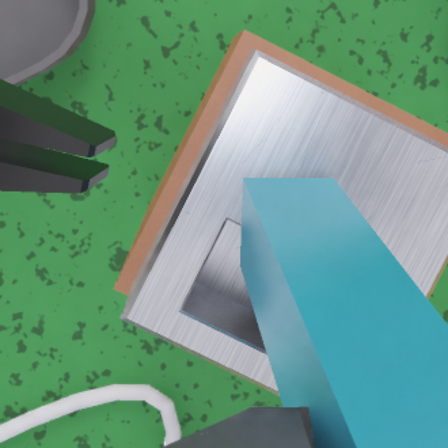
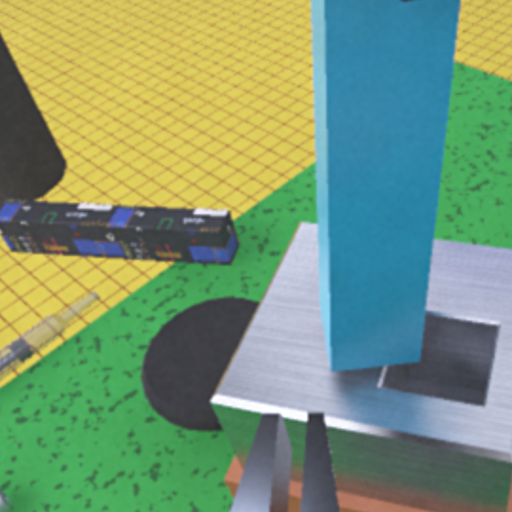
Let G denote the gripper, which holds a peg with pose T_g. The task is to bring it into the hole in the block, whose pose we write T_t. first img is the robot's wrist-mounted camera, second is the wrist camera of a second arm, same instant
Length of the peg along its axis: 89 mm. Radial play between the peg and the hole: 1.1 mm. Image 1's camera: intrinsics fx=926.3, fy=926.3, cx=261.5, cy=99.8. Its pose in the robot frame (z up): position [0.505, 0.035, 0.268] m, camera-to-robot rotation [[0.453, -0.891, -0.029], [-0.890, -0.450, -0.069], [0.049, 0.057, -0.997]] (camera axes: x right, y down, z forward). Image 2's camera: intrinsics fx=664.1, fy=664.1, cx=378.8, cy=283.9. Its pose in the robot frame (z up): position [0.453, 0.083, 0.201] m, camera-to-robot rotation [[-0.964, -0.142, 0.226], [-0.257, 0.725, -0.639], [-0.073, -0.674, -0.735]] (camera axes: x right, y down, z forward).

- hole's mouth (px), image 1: (250, 287)
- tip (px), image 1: (286, 221)
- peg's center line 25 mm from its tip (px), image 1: (311, 271)
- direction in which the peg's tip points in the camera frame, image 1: [-0.13, -0.19, 0.97]
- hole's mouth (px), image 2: (441, 353)
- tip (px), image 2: (368, 334)
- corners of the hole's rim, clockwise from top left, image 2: (404, 308), (498, 323), (483, 404), (380, 385)
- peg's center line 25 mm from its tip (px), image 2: (371, 229)
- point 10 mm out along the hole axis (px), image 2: (441, 319)
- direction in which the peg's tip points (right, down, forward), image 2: [-0.04, 0.75, 0.66]
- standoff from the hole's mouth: 1.9 mm
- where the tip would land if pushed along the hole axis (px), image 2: (369, 340)
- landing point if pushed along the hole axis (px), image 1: (285, 219)

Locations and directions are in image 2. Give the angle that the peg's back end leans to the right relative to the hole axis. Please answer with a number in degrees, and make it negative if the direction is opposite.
6

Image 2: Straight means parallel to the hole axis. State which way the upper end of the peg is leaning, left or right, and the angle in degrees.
Right, 6 degrees

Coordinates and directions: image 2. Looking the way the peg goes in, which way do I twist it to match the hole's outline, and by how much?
Clockwise, 26°

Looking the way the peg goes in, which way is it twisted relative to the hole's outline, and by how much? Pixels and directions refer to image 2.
Counterclockwise, 26°

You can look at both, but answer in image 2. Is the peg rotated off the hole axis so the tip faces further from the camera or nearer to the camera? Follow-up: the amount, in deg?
6° nearer

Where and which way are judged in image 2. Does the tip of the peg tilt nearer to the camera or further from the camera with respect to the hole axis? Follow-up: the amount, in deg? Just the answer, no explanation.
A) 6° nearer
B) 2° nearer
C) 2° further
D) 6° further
A

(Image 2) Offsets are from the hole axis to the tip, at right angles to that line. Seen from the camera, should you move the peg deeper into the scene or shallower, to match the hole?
Shallower

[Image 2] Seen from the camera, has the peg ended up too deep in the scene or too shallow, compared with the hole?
Too deep

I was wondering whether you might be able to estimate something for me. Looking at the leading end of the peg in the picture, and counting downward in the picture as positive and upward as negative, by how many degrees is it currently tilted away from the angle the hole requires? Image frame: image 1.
-7°

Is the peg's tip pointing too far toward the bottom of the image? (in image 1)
No

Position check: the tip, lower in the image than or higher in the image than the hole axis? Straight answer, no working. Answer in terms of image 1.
higher

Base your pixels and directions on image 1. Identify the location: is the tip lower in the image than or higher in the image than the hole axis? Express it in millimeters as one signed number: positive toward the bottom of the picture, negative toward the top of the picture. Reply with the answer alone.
-12.6
